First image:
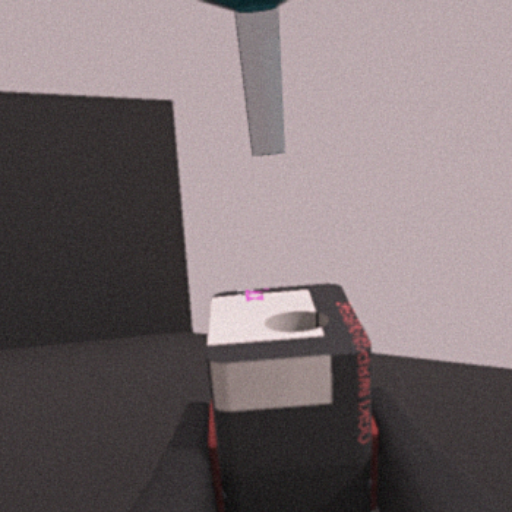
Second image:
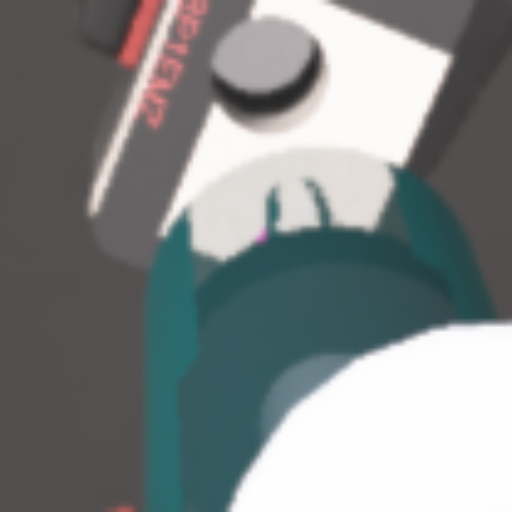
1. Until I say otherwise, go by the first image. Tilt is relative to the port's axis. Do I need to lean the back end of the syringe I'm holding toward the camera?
Yes.
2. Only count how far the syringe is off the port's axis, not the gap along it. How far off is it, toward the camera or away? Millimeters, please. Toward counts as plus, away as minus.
-4 mm
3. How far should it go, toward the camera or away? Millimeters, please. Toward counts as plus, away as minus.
+4 mm
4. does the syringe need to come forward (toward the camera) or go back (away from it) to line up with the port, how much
forward, 4 mm
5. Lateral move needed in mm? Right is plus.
2 mm
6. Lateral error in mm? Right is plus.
-2 mm
